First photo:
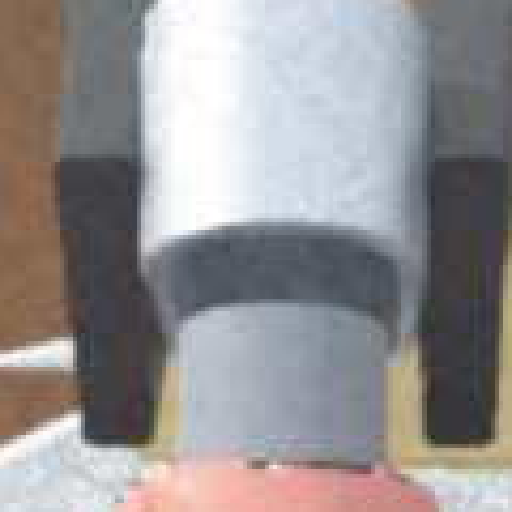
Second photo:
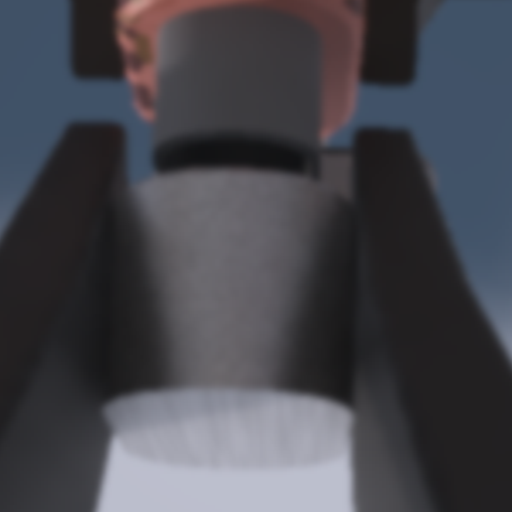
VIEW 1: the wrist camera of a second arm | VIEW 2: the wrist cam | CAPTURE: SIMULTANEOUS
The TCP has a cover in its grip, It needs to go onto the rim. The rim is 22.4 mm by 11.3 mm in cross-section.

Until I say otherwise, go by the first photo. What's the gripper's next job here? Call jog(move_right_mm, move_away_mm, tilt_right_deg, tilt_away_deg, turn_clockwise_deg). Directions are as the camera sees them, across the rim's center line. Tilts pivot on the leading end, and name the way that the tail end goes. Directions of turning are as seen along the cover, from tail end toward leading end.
jog(0.0, 0.0, 0, 0, 0)
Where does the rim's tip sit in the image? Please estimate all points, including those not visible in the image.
(287, 367)
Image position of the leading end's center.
(287, 311)
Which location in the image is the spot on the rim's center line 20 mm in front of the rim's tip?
(289, 40)
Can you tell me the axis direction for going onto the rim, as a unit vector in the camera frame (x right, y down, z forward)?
[0.00, 0.99, -0.14]
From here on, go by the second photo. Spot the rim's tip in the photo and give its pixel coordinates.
(239, 192)
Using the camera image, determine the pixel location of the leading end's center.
(237, 237)
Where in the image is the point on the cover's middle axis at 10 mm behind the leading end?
(233, 378)
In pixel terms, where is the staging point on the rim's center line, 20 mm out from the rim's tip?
(230, 476)
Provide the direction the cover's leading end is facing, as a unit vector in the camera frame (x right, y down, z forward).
[0.01, -0.95, 0.32]
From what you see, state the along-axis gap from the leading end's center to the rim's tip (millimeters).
3.3 mm
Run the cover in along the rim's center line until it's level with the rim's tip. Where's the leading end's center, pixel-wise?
(239, 192)
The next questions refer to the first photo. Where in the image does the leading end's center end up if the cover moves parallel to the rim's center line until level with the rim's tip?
(287, 367)
